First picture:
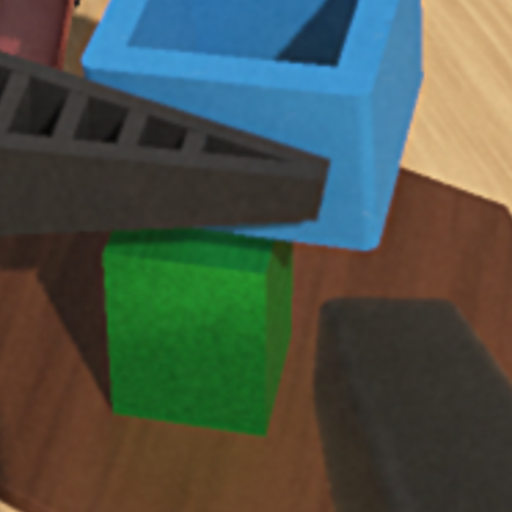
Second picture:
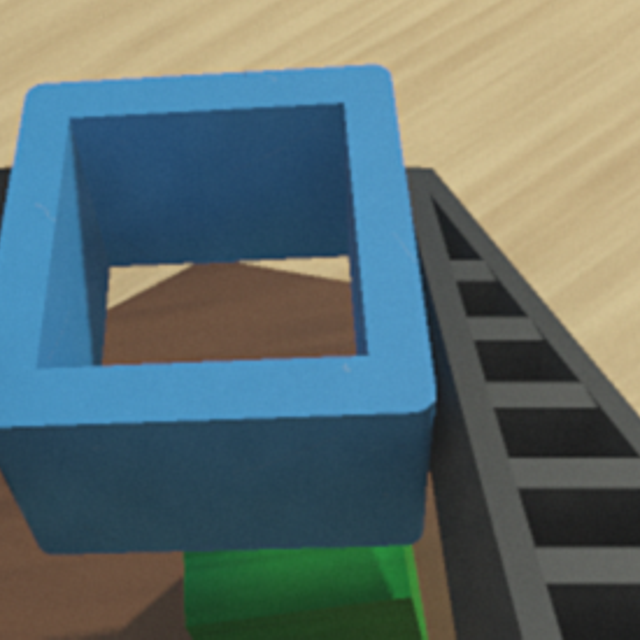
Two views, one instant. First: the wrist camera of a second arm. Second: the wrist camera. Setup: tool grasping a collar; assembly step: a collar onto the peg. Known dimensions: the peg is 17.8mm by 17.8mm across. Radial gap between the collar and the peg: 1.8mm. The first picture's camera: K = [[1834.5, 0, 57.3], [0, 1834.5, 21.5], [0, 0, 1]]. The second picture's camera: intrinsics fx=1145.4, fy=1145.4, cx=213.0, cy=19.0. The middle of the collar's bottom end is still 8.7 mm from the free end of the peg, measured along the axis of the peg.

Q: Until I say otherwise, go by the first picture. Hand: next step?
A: Tilt the collar's tail end 4 deg right and 6 deg to the far side, pivoting on its lower end. Roll it 3 deg counterclockwise, as seen from its tail end. Move the collar 8 mm left and 1 mm to the near side. Then slide it straight on.
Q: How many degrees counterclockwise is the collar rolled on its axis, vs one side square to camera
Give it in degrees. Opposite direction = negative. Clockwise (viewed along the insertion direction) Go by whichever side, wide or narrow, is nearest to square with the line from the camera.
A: -17
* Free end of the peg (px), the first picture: [200, 213]
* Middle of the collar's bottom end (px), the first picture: [268, 142]
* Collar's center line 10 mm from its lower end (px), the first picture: [262, 72]
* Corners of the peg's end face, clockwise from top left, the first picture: [141, 158], [293, 175], [265, 274], [103, 253]
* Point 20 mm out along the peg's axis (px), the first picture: [196, 62]
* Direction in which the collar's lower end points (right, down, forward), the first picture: [0.14, 0.79, 0.60]
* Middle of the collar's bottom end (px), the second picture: [228, 371]
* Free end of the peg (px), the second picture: [286, 499]
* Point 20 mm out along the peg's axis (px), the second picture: [238, 372]
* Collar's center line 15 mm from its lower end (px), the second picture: [211, 270]
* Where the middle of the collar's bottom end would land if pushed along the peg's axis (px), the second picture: [248, 424]
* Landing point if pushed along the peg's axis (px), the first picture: [269, 206]
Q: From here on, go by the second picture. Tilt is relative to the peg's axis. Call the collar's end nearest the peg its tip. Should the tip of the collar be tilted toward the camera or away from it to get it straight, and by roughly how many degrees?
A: Toward the camera, 4°
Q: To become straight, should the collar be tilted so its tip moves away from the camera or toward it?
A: It should be tilted so its tip moves toward the camera.
